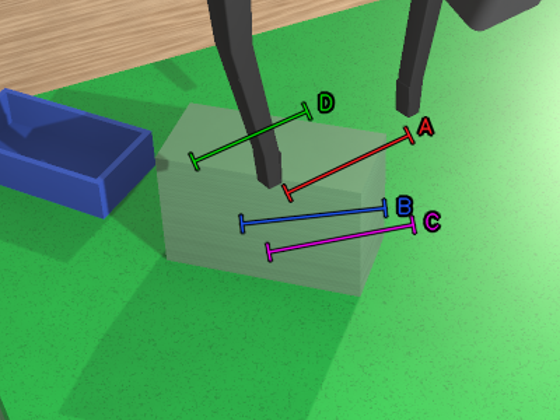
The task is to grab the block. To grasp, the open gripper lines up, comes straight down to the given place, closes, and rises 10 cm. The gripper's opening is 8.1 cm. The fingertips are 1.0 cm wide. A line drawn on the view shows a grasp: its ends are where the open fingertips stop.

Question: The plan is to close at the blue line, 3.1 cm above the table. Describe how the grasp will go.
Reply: A finger hits the block on the way in.
